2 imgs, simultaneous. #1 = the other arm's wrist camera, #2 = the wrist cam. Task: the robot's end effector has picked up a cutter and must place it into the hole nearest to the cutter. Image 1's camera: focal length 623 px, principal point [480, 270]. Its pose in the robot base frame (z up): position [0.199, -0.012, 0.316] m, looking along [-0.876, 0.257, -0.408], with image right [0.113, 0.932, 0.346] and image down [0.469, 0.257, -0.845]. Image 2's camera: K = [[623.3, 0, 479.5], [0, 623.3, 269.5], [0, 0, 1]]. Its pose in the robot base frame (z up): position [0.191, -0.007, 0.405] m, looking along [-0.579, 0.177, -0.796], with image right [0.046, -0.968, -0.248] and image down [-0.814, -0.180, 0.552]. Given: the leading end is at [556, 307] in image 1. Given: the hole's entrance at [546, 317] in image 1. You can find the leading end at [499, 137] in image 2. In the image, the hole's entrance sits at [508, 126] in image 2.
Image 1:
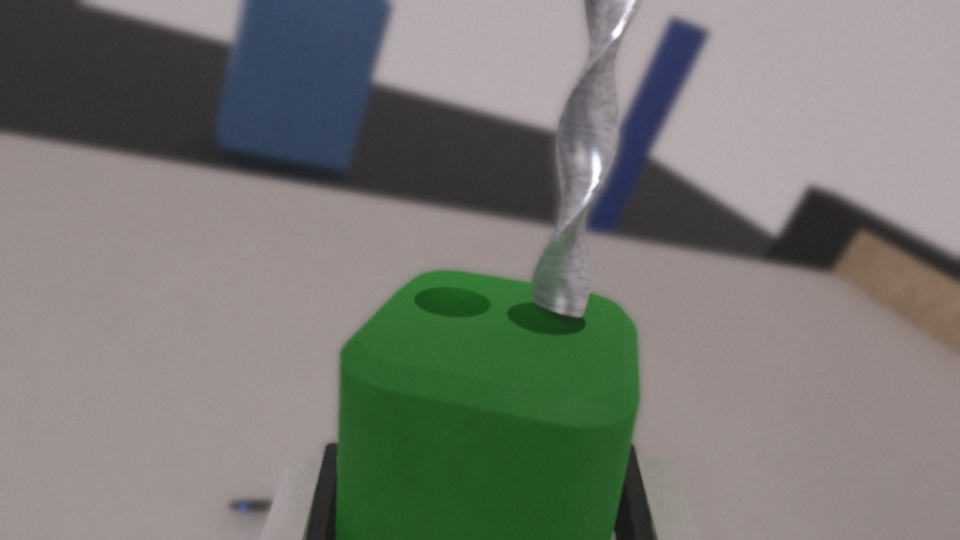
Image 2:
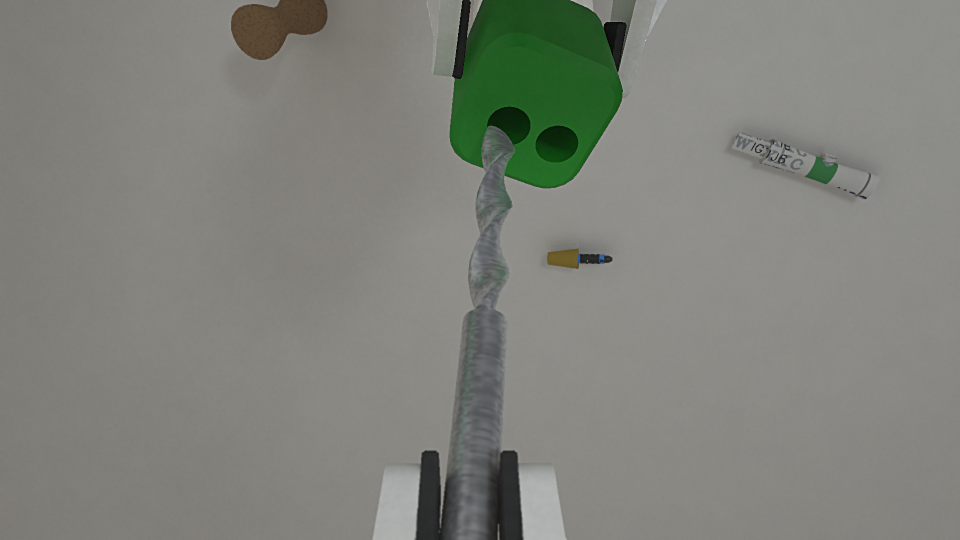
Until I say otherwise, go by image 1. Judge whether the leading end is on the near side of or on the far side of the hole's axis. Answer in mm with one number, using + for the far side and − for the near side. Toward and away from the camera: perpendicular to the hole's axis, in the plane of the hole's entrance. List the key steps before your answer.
Image 1: leading end at [556, 307], hole at [546, 317]
Image 2: leading end at [499, 137], hole at [508, 126]
Let g be the gap along the axis, d the offset away from image 1's camera, and s the offset to the right in image 1
s ≈ 1.0 mm
In image 1 it looks 1.3 mm out along the axis: 0.92 g + 0.39 d = 1.3
In image 2 it looks 2.0 mm out along the axis: 0.51 g + 0.79 d - 0.34 s = 2.0
Solving: g = 0.2 mm, d = 2.8 mm
=> +2.8
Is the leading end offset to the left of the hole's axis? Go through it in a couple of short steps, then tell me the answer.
Leading end at [556, 307], hole at [546, 317]
Gap along the axis ≈ 0.3 mm
Pushed straight in, it lands at [556, 309]
Its miss has a component of 8.6 px right
Scale that way ≈ 8.78 px/mm
Offset = 8.6 / 8.78 = 1.0 mm
=> No
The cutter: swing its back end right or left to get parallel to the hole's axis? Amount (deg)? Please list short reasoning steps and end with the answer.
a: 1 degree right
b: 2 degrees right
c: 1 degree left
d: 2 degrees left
Leading end at [556, 307]
30 mm back along its center line: [605, 36]
If it were straight, that would be at [596, 33]
The difference has a component of 9.3 px right
At about 9.91 px/mm, that's 9.3 / 9.91 = 0.9 mm
Its back end leans asin(0.9 / 30) = 2° that way, so its leading end points left
=> d
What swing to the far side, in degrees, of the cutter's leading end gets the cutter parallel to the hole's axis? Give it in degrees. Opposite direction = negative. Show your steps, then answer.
If it were straight, the cutter would be seen about 68° from end-on
It's seen about 72° from end-on
Its back end leans 72 - 68 = 4° to the far side, so its leading end points to the near side
=> +4
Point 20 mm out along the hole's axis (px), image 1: [571, 138]
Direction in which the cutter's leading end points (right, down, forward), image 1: [-0.14, 0.95, 0.27]
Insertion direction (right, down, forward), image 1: [-0.09, 0.94, 0.33]
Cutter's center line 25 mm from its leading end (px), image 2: [493, 217]
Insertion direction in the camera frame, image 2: [0.01, -0.69, 0.73]
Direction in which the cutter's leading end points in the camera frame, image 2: [0.07, -0.72, 0.69]
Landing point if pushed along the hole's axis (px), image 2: [499, 136]
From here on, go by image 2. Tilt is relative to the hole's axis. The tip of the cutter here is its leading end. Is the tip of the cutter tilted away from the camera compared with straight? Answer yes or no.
no
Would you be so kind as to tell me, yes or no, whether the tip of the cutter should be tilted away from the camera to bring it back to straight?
Yes
